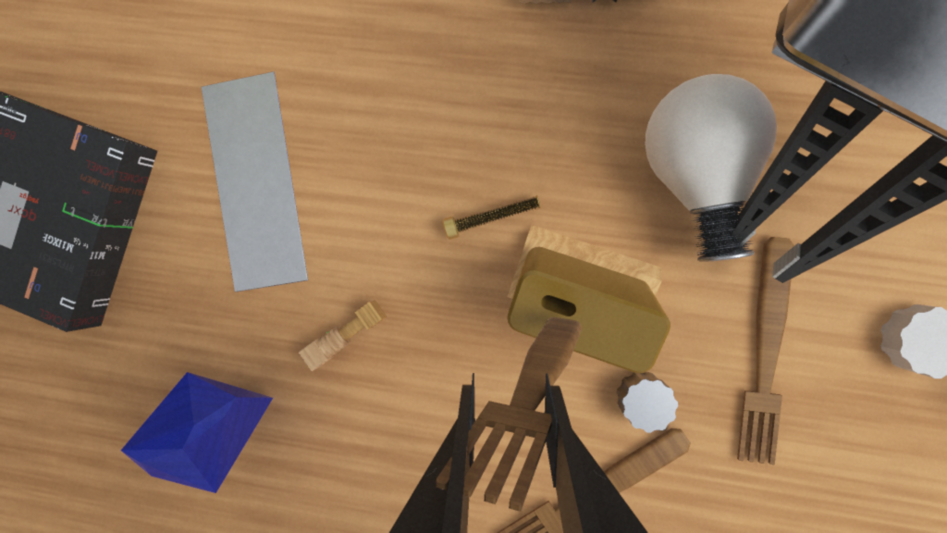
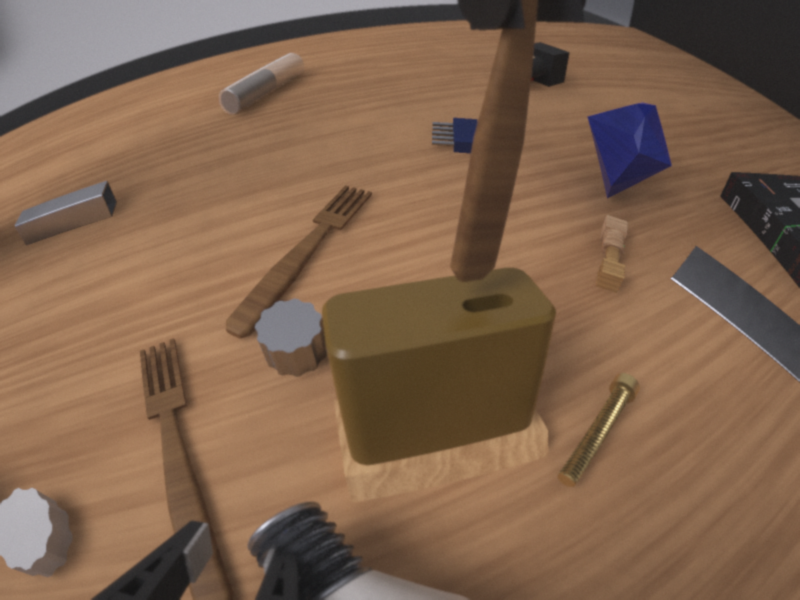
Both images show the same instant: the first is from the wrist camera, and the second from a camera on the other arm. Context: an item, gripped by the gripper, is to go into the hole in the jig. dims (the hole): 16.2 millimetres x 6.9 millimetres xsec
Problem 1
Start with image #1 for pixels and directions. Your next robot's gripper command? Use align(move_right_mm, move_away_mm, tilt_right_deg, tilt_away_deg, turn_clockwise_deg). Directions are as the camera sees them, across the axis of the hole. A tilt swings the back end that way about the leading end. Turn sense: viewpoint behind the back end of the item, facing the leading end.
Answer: align(-3.0, -5.2, 9, 3, 14)

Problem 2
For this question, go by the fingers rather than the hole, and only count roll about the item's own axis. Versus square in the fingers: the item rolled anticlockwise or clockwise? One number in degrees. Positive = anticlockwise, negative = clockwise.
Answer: -4

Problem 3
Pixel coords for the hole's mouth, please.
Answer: (558, 305)

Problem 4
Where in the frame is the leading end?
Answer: (565, 322)

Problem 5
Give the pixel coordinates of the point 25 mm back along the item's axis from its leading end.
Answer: (555, 341)

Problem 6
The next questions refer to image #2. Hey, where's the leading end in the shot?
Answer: (470, 277)

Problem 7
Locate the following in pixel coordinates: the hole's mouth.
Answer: (487, 302)

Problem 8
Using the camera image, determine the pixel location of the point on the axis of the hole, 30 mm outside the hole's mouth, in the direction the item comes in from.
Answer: (494, 211)

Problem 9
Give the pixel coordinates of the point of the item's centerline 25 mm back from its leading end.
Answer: (487, 198)

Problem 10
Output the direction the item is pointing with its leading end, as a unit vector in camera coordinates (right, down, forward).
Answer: [-0.11, 0.83, 0.55]

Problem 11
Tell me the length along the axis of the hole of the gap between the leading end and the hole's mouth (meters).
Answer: 0.0074

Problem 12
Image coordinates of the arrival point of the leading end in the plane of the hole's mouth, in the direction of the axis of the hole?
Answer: (469, 298)

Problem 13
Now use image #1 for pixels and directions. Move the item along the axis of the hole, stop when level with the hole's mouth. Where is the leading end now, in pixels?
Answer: (565, 316)

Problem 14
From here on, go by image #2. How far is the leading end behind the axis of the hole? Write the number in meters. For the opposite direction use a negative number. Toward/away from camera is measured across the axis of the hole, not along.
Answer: 0.0018

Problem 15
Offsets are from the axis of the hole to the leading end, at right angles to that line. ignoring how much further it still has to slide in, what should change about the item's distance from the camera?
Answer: make it closer
